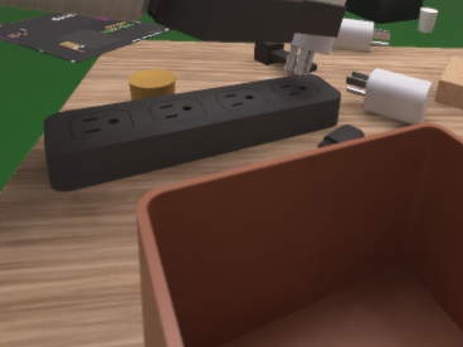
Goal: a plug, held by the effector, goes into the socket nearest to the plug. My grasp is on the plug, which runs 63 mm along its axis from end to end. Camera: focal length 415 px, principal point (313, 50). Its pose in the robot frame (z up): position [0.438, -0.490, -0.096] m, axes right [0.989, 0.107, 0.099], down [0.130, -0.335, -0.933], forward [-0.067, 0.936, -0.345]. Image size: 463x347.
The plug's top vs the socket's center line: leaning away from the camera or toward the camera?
Away

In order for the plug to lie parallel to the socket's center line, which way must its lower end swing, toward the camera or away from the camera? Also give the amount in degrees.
Away, 19 degrees

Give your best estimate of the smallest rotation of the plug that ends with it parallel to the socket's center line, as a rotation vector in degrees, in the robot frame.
[19, -9, 0]

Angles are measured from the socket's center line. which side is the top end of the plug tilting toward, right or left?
right

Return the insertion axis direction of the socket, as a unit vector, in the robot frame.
[0.00, 0.00, -1.00]

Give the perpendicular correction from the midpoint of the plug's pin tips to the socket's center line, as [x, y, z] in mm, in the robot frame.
[-0.7, -0.5, 0.0]

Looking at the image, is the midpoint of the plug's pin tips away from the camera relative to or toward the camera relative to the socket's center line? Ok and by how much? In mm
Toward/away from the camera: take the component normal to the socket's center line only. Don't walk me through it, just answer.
Away, 0.5 mm

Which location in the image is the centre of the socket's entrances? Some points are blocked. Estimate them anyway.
(295, 89)

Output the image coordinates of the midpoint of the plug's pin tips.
(298, 74)

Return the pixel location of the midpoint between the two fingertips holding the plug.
(321, 11)

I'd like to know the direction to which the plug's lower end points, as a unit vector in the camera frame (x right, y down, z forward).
[-0.28, 0.96, 0.02]

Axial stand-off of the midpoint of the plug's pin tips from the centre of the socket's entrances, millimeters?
11.7 mm

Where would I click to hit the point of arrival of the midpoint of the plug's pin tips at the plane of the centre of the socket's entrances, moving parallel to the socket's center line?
(296, 89)

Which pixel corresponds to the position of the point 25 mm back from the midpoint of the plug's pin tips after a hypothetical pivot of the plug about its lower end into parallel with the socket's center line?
(301, 41)

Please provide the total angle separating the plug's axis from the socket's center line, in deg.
22 degrees
